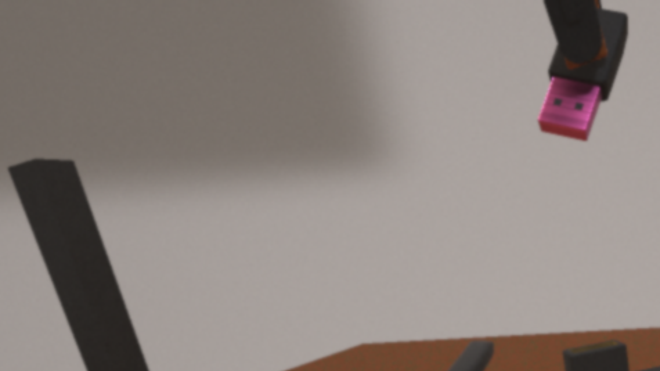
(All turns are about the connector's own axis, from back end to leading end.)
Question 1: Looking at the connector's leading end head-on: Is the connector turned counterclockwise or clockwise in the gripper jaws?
counterclockwise
